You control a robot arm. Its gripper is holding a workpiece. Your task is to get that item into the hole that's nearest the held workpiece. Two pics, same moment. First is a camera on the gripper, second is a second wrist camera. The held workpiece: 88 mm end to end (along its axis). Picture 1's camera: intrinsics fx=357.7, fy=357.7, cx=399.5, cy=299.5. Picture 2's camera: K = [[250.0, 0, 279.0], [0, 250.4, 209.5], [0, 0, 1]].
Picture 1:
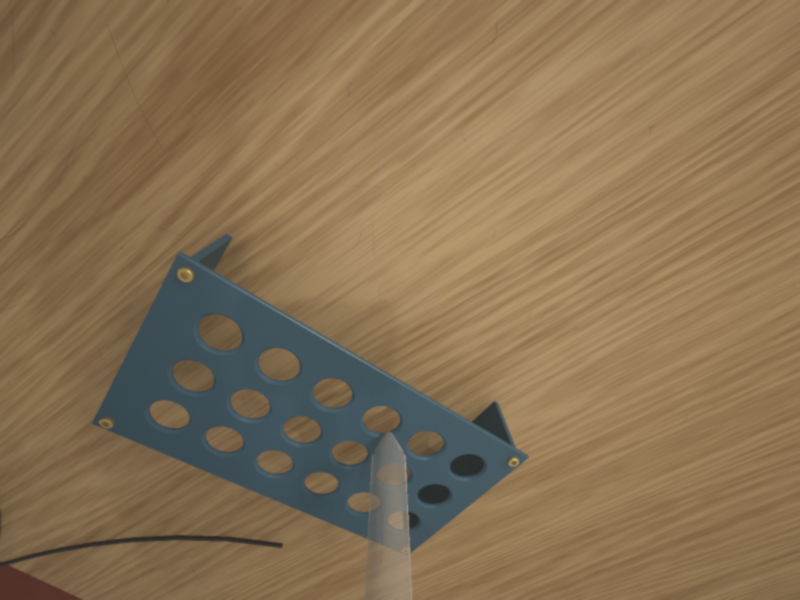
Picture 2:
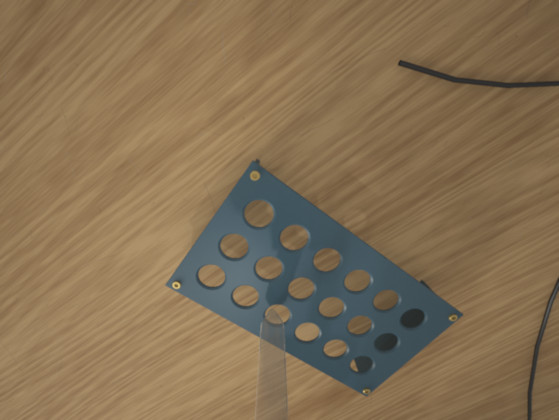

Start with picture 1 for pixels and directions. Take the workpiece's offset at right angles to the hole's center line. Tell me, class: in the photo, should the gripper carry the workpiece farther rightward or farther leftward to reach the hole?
It should carry it farther leftward.

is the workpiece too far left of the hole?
no

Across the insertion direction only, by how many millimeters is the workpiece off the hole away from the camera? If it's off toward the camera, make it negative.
+6 mm

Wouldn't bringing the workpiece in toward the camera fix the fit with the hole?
Yes
